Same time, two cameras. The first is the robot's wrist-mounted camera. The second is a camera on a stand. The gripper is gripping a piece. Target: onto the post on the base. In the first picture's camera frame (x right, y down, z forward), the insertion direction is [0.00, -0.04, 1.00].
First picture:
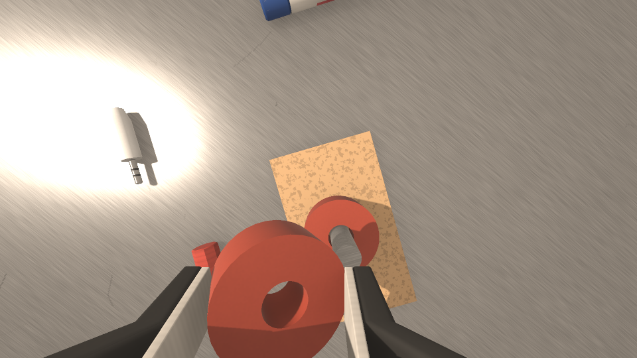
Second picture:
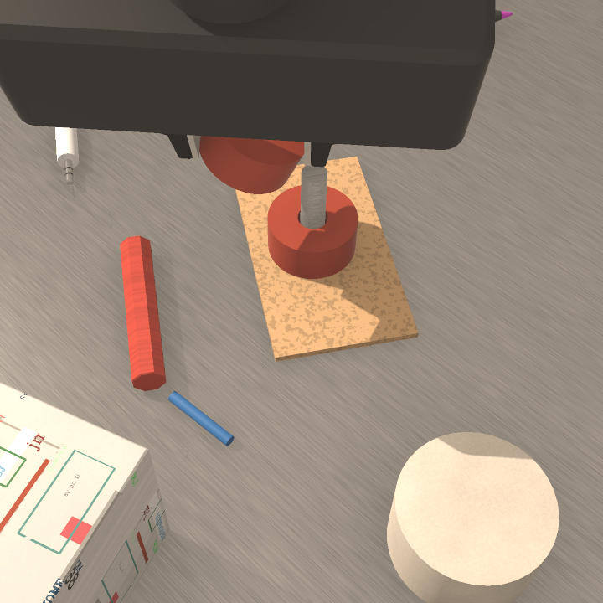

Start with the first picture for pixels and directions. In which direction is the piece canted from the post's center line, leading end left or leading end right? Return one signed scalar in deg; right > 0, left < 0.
-23

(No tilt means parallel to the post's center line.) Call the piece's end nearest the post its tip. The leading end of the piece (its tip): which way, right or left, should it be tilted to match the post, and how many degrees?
Right, 23°

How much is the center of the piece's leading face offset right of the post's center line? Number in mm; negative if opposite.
-26.6

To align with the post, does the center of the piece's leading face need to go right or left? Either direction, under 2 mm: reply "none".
Right

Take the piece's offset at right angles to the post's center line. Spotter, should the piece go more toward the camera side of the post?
Yes
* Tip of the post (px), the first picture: (348, 258)
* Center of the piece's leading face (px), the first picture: (272, 275)
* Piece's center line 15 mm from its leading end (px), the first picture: (283, 298)
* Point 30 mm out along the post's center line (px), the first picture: (363, 305)
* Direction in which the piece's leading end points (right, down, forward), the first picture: [-0.38, -0.05, 0.92]
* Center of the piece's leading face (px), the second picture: (245, 155)
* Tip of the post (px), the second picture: (314, 172)
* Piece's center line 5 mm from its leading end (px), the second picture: (249, 146)
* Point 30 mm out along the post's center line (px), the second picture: (316, 115)
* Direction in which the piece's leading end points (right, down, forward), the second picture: [-0.39, 0.51, 0.77]
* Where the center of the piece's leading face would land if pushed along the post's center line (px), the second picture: (246, 172)
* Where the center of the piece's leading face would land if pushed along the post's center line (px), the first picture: (277, 263)

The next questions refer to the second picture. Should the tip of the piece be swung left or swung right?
It should be swung right.
